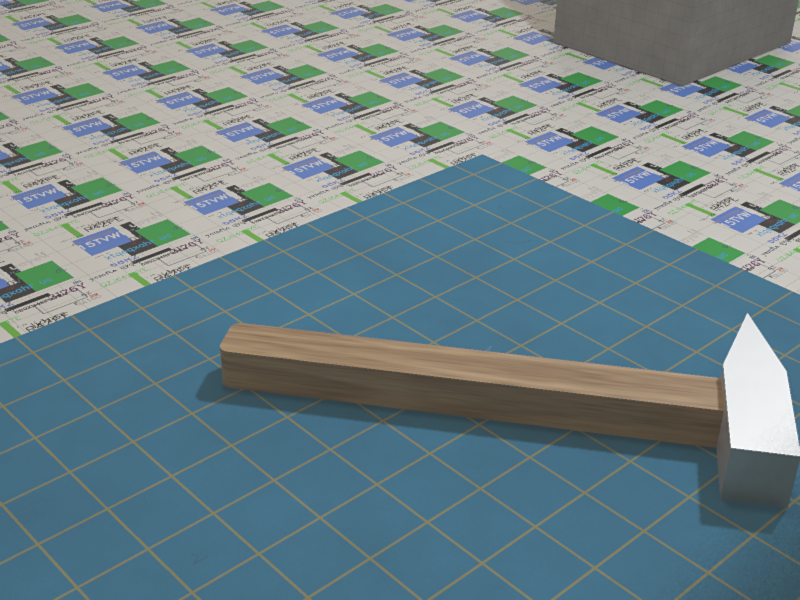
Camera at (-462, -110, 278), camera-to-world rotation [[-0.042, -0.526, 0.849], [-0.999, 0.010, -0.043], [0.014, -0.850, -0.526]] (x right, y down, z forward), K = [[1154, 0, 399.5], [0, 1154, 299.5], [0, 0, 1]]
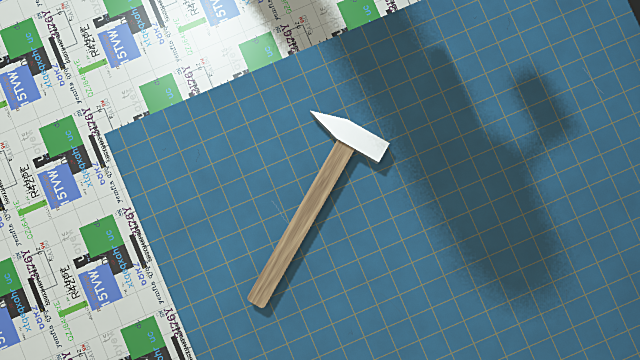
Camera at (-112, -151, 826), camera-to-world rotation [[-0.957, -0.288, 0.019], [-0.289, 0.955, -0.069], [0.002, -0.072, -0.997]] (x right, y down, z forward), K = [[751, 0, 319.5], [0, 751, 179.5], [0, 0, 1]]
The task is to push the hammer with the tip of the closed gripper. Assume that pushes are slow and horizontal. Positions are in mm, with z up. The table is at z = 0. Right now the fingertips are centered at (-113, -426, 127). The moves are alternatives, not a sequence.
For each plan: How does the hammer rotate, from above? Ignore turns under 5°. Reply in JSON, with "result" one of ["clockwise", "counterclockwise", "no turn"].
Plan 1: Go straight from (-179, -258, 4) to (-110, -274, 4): {"result": "counterclockwise"}
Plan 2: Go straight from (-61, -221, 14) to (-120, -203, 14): {"result": "counterclockwise"}
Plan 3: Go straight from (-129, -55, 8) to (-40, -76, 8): {"result": "clockwise"}
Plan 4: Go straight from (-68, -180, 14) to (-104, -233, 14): {"result": "counterclockwise"}
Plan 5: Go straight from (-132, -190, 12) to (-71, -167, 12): {"result": "clockwise"}
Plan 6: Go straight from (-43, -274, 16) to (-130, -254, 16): {"result": "clockwise"}
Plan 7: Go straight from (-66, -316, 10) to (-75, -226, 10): {"result": "counterclockwise"}
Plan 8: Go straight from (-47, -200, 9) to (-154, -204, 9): {"result": "counterclockwise"}
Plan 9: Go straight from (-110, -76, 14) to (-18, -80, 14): {"result": "clockwise"}
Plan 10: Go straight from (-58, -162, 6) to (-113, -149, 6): {"result": "counterclockwise"}
